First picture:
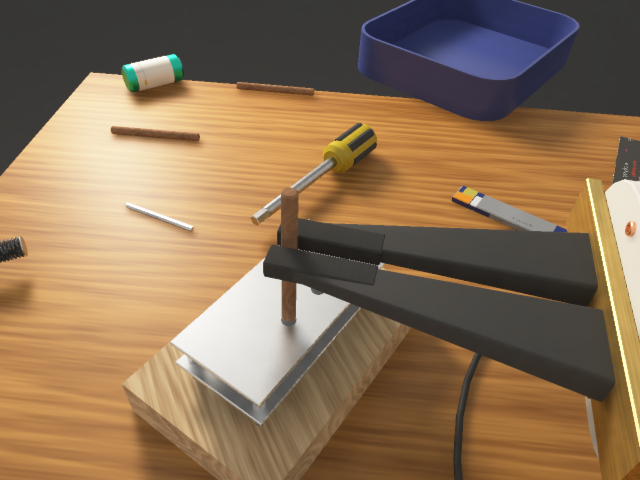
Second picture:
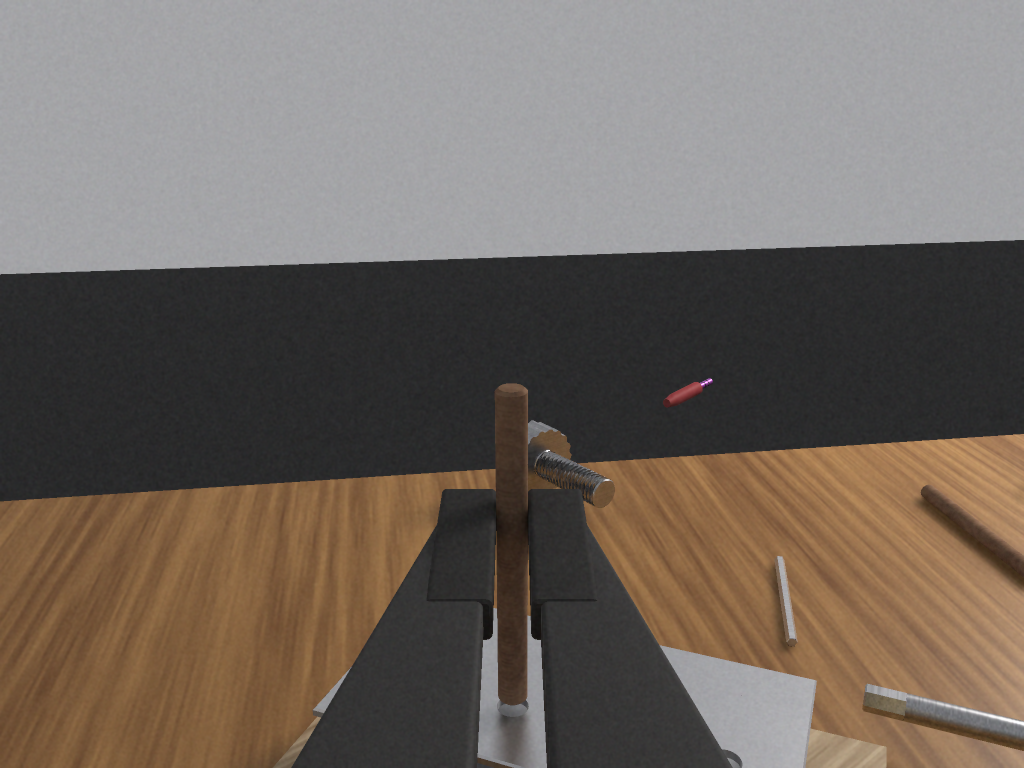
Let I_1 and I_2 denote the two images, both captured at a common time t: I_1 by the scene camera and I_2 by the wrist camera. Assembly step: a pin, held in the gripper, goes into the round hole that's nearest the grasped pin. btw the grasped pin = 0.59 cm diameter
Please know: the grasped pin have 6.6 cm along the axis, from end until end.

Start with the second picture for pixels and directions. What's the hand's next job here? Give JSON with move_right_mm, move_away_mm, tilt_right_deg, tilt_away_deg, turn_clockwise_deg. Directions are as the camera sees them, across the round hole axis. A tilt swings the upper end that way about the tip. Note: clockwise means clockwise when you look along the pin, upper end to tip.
{"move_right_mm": 0.0, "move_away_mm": 0.0, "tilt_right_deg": 0, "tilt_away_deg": 0, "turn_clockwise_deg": 0}
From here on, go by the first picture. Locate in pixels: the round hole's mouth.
[288, 319]
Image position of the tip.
[288, 316]
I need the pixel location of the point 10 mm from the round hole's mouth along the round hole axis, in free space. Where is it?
[288, 304]
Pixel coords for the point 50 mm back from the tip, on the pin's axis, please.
[289, 227]
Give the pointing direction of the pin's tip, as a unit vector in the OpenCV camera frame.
[-0.05, 0.72, 0.69]
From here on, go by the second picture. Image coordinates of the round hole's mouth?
[512, 706]
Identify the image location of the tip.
[512, 697]
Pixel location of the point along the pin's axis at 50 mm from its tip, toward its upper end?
[511, 469]
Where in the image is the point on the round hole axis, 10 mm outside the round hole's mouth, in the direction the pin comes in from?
[512, 664]
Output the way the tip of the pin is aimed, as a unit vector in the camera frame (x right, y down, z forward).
[0.00, 0.94, 0.35]
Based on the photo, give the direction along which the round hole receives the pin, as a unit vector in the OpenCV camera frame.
[0.00, 0.94, 0.34]
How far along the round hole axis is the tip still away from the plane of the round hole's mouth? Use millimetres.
2.0 mm
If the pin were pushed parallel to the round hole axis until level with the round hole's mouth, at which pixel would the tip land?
[512, 705]
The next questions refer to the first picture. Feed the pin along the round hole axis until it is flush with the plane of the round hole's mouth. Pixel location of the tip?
[288, 319]
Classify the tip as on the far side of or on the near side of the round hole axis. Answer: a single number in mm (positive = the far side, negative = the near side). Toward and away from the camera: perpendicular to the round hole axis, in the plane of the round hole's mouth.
0.0
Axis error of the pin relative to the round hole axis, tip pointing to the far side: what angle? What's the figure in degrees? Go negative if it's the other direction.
0
